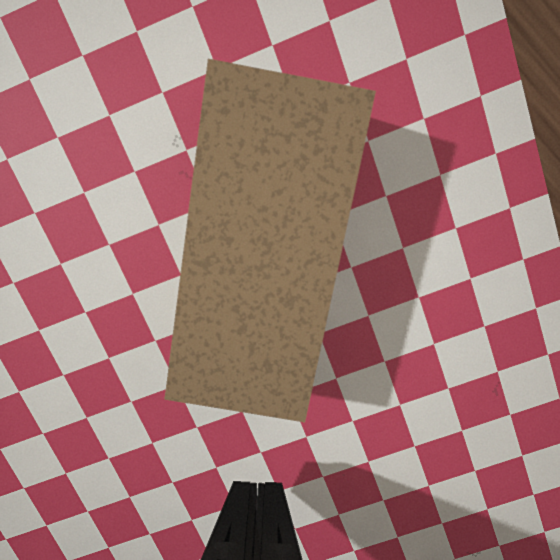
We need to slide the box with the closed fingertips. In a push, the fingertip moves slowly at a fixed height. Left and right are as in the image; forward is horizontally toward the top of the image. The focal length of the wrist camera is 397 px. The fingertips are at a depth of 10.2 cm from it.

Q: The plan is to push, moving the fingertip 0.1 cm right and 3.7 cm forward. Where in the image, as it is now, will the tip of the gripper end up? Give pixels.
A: (261, 360)

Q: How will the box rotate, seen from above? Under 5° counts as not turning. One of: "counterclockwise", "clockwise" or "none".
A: none

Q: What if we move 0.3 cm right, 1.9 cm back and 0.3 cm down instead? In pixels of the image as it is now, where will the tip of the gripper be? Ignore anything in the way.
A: (271, 547)

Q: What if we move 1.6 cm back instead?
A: (258, 548)

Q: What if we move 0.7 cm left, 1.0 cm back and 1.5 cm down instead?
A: (238, 487)

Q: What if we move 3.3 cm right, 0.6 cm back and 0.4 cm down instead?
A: (379, 506)
